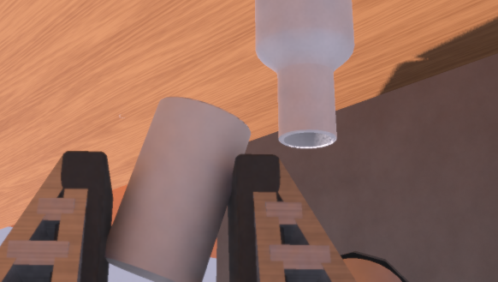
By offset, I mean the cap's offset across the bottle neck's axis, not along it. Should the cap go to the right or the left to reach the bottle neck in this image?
The right
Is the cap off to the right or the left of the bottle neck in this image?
The left
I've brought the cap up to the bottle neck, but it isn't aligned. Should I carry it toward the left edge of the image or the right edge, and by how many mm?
The right edge, 19 mm
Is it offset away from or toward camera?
Toward
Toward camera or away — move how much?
25 mm away from the camera.
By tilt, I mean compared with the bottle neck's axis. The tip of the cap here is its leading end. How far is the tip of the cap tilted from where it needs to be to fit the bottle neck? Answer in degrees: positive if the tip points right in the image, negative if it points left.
+18°
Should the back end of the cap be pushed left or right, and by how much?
Right, 18°
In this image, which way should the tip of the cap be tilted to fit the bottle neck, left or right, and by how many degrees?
Left, 18 degrees
